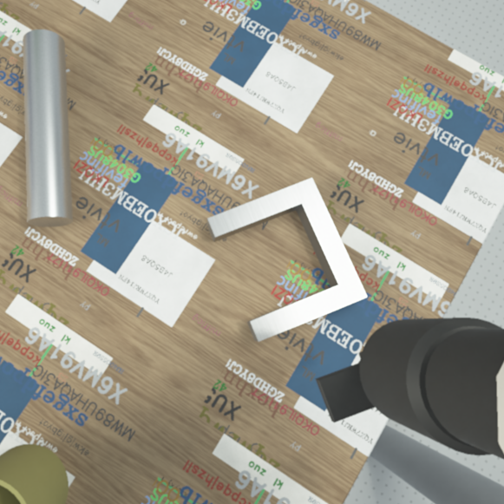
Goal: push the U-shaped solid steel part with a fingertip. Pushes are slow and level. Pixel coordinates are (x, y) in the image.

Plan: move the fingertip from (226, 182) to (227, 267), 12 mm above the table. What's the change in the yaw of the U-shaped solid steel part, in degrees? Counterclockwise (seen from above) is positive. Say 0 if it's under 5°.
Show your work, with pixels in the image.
In the image, it goes mostly down.
The center of mass is at (295, 254).
The push's line passes left of the center of mass.
Pushing down, left of the center of mass, turns it counterclockwise.
Answer: 30
